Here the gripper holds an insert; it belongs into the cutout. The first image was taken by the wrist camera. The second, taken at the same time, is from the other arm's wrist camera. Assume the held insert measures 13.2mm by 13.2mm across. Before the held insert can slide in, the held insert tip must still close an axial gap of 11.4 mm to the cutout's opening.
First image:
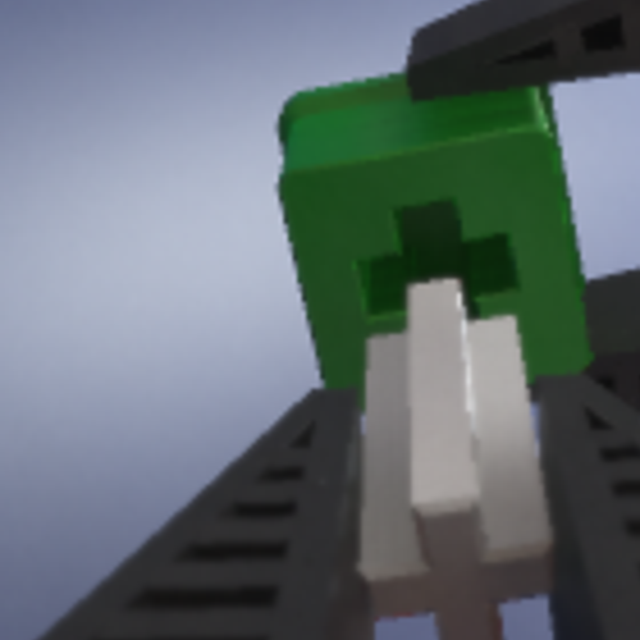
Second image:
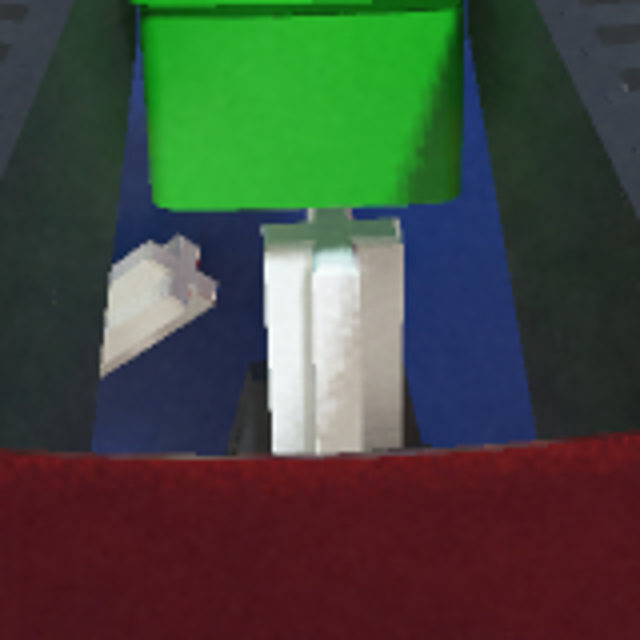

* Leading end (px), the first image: (445, 345)
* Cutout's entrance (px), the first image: (437, 277)
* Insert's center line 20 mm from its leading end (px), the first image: (451, 445)
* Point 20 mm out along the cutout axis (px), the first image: (441, 362)
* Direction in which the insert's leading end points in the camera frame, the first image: [-0.01, -0.16, 0.99]
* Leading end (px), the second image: (332, 230)
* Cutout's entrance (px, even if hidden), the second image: (305, 133)
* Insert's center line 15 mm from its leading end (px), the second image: (334, 346)
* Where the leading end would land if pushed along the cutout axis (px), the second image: (330, 132)
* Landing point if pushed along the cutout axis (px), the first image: (442, 299)

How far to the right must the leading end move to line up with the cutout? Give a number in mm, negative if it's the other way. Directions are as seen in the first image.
-0.4

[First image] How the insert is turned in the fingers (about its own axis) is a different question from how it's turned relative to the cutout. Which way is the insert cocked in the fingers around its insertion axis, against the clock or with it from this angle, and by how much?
Against the clock, 5.9°

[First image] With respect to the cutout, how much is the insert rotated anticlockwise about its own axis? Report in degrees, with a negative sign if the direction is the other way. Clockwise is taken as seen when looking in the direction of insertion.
-1.7

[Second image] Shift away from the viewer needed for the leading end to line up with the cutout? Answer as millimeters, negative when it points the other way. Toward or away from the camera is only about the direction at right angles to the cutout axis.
0.0

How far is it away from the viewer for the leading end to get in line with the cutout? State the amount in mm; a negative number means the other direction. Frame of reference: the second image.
0.0

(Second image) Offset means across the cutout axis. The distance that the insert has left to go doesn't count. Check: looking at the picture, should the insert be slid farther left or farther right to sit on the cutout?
Farther left
